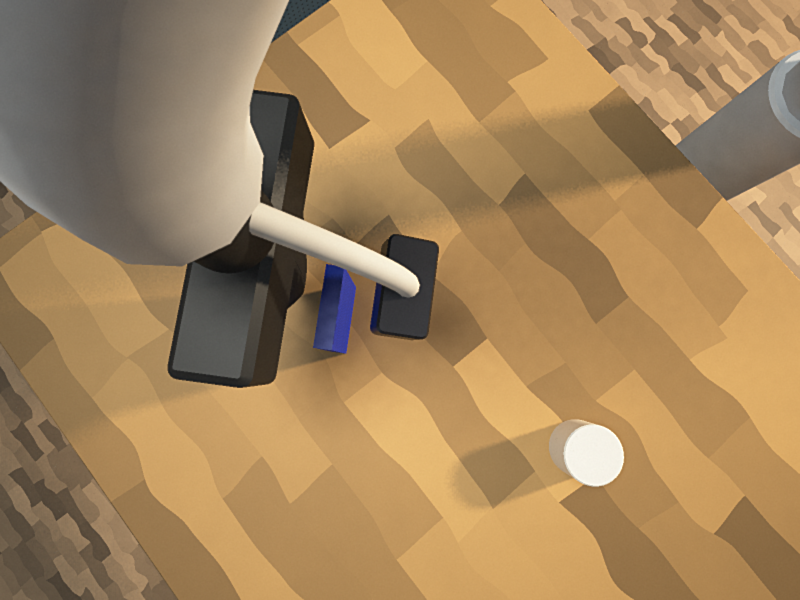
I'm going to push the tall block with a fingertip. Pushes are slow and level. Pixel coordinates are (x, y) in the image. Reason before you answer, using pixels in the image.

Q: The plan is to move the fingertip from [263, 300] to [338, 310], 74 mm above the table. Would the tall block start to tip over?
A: Center of mass: [337, 313]
The push is 74 mm up, and the edge of the base is 6 mm past the center of mass.
Tipping takes table friction over about 0.1, and most tables have more.
Answer: Yes.
